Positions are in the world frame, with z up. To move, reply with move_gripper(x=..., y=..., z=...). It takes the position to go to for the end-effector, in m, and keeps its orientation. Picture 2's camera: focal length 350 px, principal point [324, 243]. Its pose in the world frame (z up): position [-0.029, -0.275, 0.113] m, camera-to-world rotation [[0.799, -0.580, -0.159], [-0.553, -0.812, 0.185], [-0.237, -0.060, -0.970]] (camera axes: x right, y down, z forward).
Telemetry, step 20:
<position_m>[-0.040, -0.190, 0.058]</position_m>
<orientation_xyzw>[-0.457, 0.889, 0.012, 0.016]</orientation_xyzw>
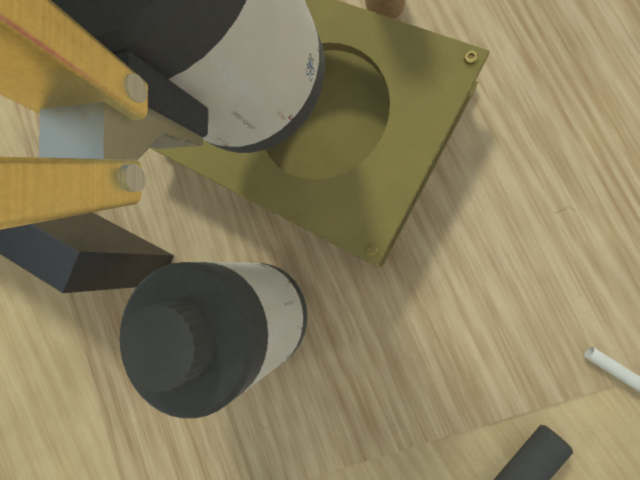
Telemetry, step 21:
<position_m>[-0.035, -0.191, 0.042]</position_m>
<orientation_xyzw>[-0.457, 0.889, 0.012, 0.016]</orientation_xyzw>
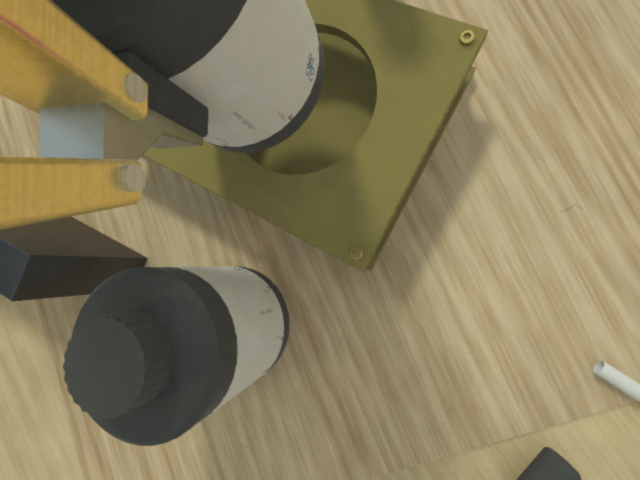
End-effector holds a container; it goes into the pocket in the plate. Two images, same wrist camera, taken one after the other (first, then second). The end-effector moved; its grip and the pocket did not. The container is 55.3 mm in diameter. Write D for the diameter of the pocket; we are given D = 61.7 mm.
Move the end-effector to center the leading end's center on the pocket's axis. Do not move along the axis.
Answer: move_gripper(x=-0.025, y=-0.199, z=0.042)
